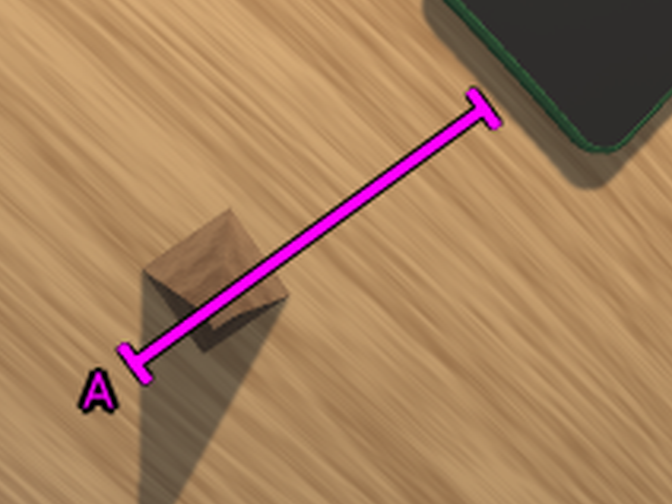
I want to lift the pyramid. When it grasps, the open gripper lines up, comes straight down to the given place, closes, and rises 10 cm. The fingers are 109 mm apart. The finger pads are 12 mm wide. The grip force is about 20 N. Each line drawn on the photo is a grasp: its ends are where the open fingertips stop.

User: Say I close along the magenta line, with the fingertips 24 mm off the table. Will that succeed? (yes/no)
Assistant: yes
